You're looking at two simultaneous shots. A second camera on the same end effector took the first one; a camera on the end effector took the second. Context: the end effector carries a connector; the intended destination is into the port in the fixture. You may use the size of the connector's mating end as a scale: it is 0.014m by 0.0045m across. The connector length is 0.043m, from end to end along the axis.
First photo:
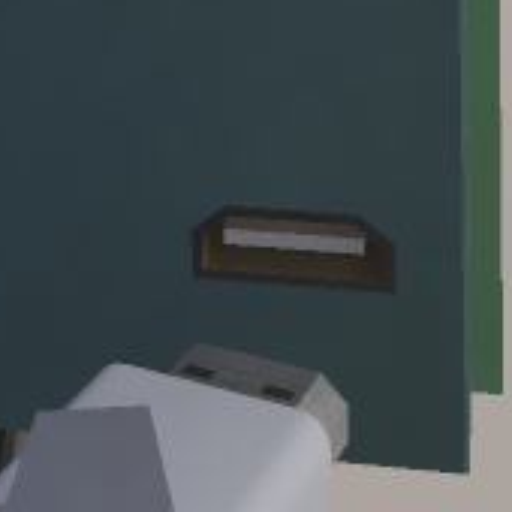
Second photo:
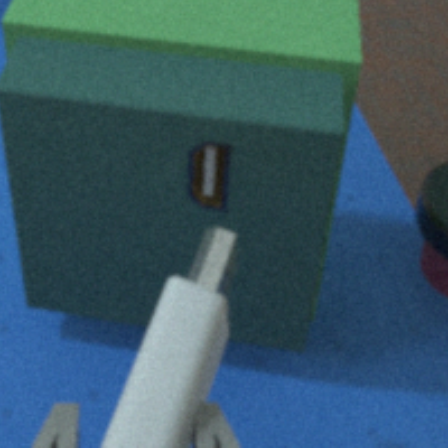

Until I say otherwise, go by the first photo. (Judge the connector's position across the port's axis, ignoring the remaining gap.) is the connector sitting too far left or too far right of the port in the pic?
too far left

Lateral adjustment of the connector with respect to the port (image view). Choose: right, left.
Right

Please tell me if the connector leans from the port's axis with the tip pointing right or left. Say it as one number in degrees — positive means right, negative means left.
16

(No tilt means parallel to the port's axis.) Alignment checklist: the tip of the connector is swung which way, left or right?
right

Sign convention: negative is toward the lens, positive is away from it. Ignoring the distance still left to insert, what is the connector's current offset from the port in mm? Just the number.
3.6

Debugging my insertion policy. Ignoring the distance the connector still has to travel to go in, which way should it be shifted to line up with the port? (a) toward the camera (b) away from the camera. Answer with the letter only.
a

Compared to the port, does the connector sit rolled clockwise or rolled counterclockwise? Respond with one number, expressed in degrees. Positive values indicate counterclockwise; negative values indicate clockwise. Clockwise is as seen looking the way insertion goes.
0

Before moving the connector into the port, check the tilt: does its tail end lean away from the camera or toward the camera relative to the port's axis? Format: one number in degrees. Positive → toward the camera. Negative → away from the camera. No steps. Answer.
12

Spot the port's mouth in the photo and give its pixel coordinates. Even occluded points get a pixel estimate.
(292, 248)

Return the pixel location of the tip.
(258, 386)

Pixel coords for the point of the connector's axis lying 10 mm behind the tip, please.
(205, 453)

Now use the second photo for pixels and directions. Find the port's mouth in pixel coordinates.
(208, 176)

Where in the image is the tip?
(222, 246)

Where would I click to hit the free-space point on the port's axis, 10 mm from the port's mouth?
(201, 229)

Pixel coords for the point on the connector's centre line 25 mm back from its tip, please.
(156, 425)

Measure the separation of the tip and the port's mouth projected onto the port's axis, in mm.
11.2 mm

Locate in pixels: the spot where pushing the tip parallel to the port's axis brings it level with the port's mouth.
(229, 185)

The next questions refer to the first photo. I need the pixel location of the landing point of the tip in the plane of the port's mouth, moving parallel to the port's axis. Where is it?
(275, 283)

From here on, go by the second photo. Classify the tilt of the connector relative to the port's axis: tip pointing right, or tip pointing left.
right

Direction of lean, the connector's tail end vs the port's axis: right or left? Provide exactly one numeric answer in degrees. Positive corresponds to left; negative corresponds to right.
13

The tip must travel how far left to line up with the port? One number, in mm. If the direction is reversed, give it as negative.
3.4

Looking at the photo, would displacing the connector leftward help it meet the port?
Yes
